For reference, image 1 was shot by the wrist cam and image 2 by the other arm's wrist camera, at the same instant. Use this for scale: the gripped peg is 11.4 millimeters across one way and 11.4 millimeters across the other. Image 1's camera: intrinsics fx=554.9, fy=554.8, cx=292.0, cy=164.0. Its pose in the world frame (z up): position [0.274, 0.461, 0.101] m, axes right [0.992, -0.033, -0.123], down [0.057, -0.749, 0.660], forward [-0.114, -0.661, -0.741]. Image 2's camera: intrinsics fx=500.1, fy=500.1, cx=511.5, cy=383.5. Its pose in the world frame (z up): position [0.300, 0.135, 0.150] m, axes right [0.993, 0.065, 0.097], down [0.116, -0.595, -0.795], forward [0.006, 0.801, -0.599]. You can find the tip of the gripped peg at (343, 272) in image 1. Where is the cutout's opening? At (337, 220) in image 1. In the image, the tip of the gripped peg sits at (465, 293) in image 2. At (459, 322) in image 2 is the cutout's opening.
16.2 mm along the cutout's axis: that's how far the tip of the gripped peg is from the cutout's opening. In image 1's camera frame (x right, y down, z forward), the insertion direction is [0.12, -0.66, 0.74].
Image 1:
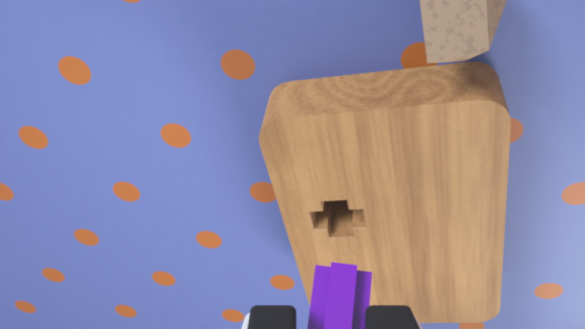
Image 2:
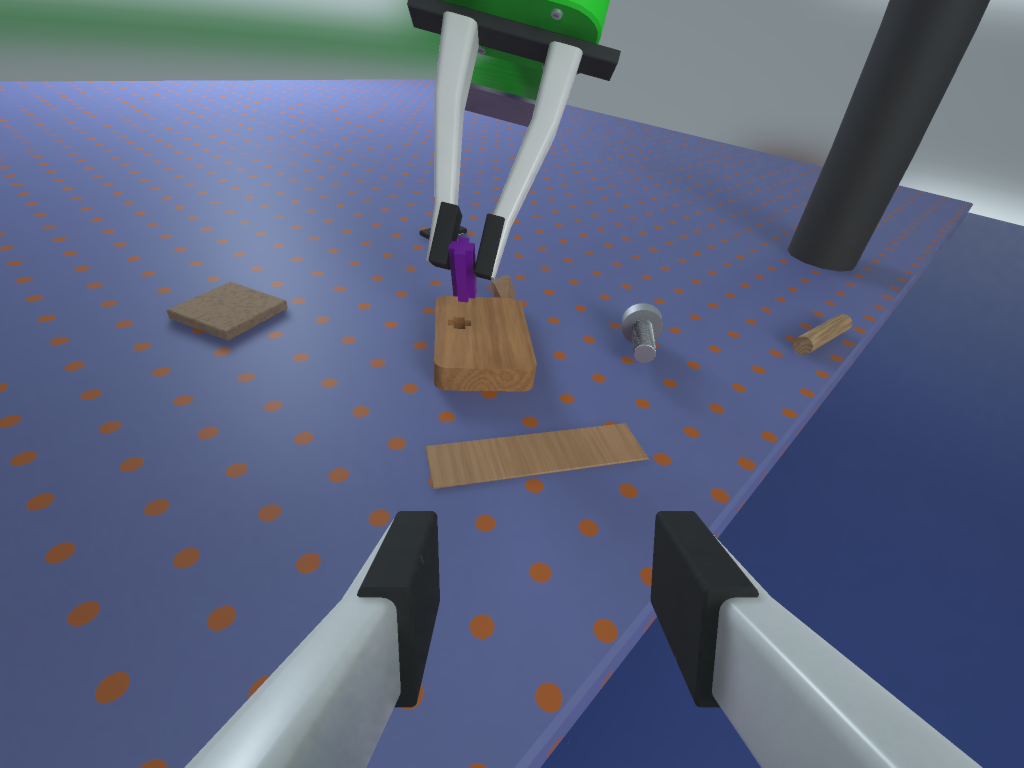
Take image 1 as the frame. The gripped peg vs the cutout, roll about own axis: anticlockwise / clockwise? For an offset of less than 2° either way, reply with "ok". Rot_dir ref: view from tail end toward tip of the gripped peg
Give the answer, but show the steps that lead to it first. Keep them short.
Across its tip, its midline runs from (315, 268) to (371, 275)
Matched to the cutout, that would run from (316, 270) to (370, 273)
So it's rolled about 12° clockwise
Answer: Clockwise

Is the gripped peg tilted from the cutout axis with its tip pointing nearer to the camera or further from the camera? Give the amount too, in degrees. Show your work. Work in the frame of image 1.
If it were straight, the gripped peg would be seen about 52° from end-on
It's seen about 73° from end-on
Its tail end leans 73 - 52 = 21° further from the camera, so its tip points nearer to the camera
Answer: Nearer, 21°

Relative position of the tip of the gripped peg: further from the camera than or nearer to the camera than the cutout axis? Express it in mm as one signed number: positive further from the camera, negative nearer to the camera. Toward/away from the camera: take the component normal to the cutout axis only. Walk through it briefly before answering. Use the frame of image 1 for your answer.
Image 1: tip at (343, 272), cutout at (337, 220)
Image 2: tip at (465, 293), cutout at (459, 322)
Let g be the gap along the axis, d the offset away from image 1's camera, and s the offset to the right in image 1
s ≈ 2.0 mm
In image 1 it looks 10.4 mm out along the axis: 0.73 g + 0.68 d - 0.01 s = 10.4
In image 2 it looks 14.8 mm out along the axis: 0.86 g - 0.5 d - 0.08 s = 14.8
Solving: g = 16.2 mm, d = -2.1 mm
Answer: -2.1

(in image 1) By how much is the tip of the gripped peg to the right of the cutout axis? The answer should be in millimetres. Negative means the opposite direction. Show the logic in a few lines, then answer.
Tip at (343, 272), cutout at (337, 220)
Gap along the axis ≈ 16.2 mm
Pushed straight in, it lands at (347, 214)
Its miss has a component of 9.0 px to the right
Scale that way ≈ 4.4 px/mm
Offset = 9.0 / 4.4 = 2.0 mm
Answer: 2.0

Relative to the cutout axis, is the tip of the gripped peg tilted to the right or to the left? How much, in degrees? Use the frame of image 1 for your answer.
Right, 2°
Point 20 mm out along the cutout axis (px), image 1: (331, 292)
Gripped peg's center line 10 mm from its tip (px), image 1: (338, 321)
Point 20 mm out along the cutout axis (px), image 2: (460, 288)
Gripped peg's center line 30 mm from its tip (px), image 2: (461, 249)
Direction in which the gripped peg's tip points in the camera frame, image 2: [-0.03, 0.54, 0.84]
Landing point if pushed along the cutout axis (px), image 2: (463, 321)

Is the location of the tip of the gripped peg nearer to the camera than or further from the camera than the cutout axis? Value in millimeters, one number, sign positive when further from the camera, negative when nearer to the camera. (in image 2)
1.7
